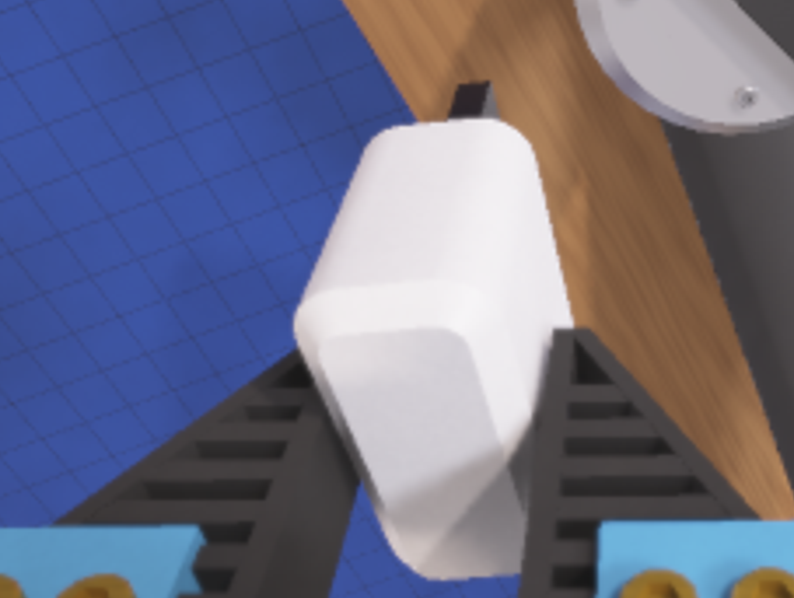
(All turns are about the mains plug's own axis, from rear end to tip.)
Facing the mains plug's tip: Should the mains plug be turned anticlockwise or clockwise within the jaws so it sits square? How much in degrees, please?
6.2° anticlockwise
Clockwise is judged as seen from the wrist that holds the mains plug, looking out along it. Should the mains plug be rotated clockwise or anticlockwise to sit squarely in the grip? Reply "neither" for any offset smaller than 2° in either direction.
clockwise
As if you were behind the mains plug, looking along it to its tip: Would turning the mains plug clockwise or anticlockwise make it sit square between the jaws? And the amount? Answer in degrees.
6.2° clockwise
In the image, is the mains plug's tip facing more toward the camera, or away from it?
away
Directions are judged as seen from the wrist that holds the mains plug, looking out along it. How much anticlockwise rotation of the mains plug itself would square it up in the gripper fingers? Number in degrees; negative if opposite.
-6.2
